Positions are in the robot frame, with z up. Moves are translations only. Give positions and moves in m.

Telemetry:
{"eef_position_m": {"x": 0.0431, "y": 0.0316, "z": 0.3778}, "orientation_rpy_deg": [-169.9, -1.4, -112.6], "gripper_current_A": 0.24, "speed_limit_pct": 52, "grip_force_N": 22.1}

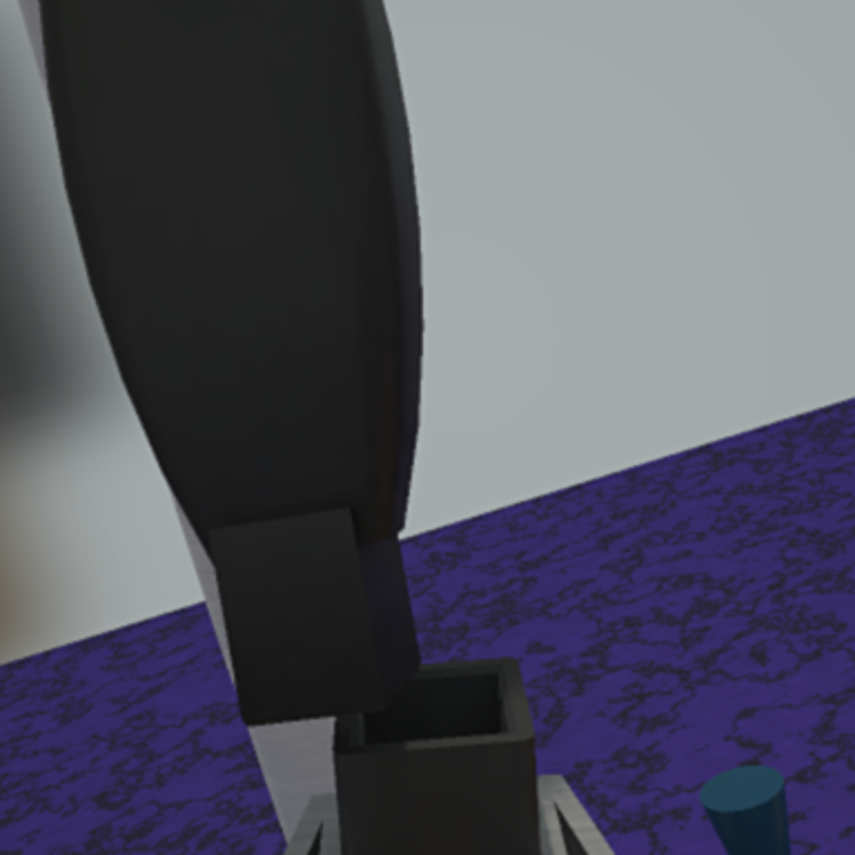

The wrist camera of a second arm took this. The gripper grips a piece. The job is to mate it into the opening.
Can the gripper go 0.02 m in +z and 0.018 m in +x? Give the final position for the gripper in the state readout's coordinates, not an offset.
{"x": 0.0611, "y": 0.0316, "z": 0.3978}
